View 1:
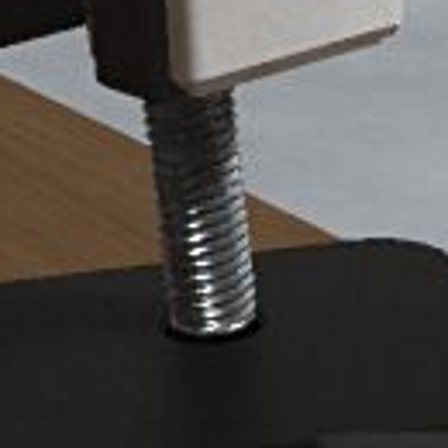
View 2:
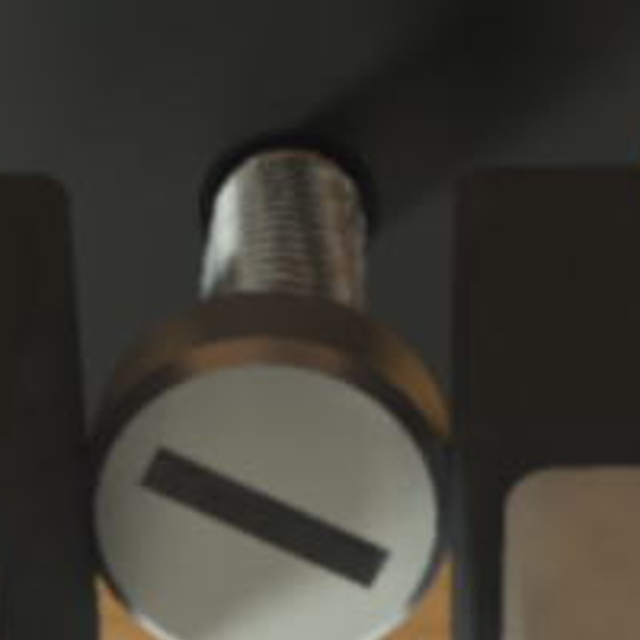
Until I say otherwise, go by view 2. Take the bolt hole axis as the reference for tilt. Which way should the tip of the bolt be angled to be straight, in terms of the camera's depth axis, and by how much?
Toward the camera, 3.8°

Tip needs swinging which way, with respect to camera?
Toward the camera.
